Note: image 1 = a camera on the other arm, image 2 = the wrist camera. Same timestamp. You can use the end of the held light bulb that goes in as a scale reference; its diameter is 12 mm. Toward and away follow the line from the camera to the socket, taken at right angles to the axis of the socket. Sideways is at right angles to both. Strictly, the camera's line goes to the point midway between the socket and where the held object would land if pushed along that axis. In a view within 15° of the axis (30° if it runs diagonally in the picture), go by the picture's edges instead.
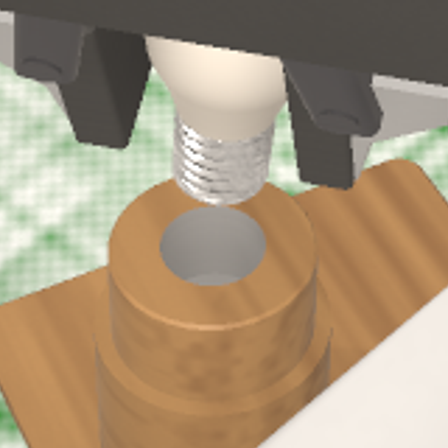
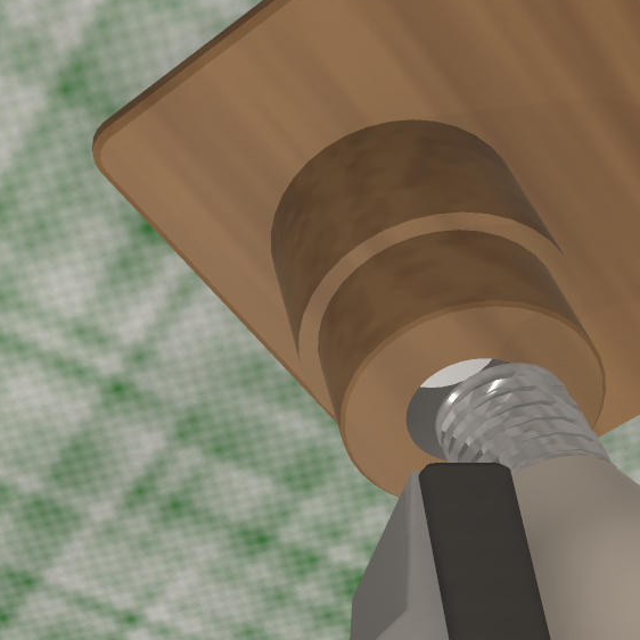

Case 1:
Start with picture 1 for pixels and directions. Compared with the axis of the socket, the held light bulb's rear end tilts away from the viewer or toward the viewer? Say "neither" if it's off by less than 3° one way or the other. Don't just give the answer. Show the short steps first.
If it were straight, the held light bulb would be seen about 44° from end-on
It's seen about 40° from end-on
Its rear end leans 44 - 40 = 4° toward the viewer, so its leading end points away from the viewer
Final answer: toward

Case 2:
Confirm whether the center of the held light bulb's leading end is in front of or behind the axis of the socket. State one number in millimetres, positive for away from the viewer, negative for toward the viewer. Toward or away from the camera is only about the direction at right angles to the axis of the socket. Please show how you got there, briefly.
Picture 1: leading end at [220, 168], socket at [212, 245]
Picture 2: leading end at [498, 410], socket at [472, 411]
Let g be the gap along the axis, d the offset away from picture 1's camera, and s the offset to the right in picture 1
s ≈ 0.9 mm
In picture 1 it looks 8.9 mm out along the axis: 0.67 g + 0.74 d = 8.9
In picture 2 it looks 0.7 mm out along the axis: 0.67 g - 0.73 d + 0.16 s = 0.7
Solving: g = 7.0 mm, d = 5.7 mm
Final answer: 5.7
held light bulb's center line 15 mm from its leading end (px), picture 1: [229, 83]
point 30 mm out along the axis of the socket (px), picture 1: [212, 58]
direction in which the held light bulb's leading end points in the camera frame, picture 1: [-0.12, 0.77, 0.63]
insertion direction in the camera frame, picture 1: [-0.05, 0.82, 0.57]
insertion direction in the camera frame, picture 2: [0.00, -0.56, 0.83]
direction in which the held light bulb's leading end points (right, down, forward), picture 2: [-0.09, -0.60, 0.79]
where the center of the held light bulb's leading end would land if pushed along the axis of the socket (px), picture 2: [476, 363]
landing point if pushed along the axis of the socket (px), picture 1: [220, 209]
